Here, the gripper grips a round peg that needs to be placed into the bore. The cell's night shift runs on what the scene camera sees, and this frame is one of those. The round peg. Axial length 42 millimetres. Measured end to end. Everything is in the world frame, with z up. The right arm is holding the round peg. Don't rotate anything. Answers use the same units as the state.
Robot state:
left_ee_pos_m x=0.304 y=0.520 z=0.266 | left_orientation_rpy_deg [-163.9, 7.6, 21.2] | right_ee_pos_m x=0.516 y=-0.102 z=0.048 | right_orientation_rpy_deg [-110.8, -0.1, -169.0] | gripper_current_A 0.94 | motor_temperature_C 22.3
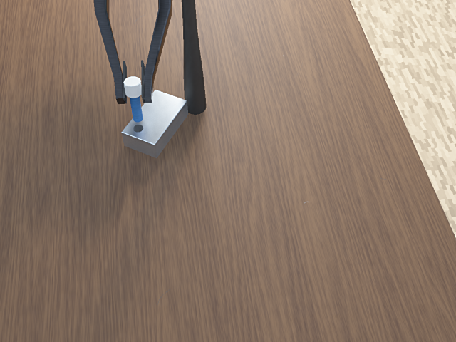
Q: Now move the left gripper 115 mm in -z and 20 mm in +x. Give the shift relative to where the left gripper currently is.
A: x=0.020 y=0.000 z=-0.115
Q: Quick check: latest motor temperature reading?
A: 22.3 C
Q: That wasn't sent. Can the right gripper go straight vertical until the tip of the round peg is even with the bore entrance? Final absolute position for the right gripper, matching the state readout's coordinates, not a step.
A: x=0.516 y=-0.102 z=0.045
